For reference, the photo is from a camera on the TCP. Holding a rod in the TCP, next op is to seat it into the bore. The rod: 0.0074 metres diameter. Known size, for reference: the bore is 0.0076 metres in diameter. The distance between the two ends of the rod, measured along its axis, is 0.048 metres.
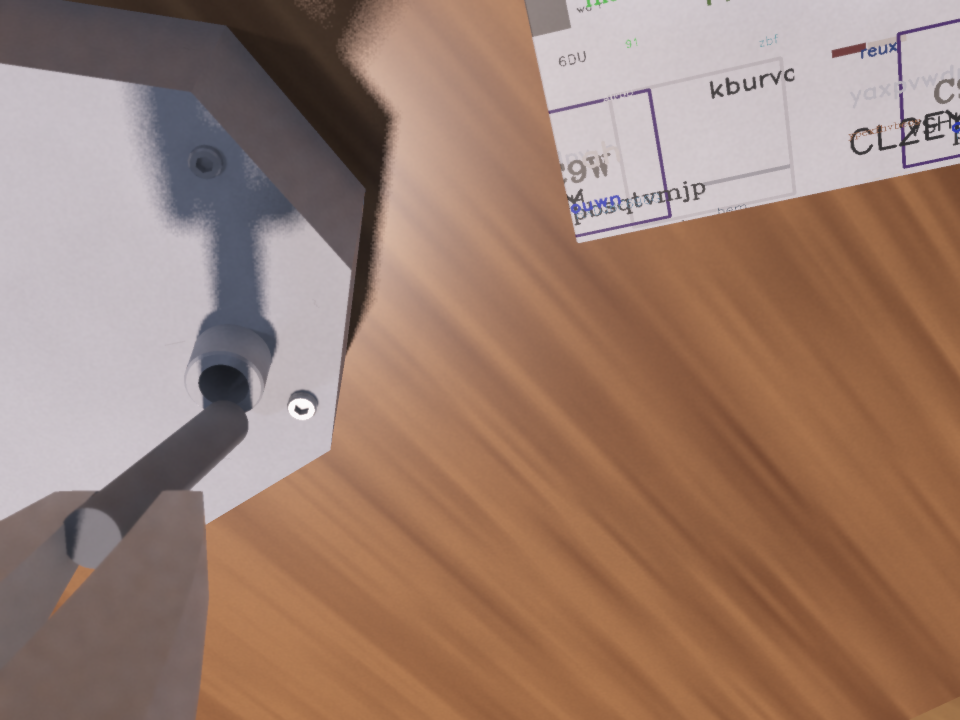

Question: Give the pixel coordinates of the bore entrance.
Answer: (223, 385)
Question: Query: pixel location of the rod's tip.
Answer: (225, 423)
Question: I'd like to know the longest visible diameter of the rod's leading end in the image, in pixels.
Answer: 49
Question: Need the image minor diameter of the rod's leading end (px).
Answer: 44
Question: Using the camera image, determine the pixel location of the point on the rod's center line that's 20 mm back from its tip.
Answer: (177, 464)
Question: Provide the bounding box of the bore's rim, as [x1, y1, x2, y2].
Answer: [198, 364, 248, 405]
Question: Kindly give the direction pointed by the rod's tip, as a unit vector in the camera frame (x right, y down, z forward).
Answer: [0.12, -0.23, 0.97]
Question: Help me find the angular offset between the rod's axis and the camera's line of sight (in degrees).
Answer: 25
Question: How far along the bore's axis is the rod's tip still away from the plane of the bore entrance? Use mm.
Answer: 2 mm
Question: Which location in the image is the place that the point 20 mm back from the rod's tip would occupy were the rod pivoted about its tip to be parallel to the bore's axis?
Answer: (200, 510)
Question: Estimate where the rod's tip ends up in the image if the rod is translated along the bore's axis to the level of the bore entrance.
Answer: (226, 417)
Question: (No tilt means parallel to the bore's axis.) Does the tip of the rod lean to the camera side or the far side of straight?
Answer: It leans to the far side, by 17°.
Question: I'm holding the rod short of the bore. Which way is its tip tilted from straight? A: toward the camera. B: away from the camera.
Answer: B
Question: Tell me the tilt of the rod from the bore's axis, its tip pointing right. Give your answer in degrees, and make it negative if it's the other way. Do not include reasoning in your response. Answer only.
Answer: +13
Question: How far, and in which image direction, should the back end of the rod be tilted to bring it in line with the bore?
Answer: 13° to the right
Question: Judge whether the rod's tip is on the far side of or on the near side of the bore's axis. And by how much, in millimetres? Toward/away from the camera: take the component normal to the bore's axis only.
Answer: 6 mm to the far side
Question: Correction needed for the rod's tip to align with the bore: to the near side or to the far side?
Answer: near side
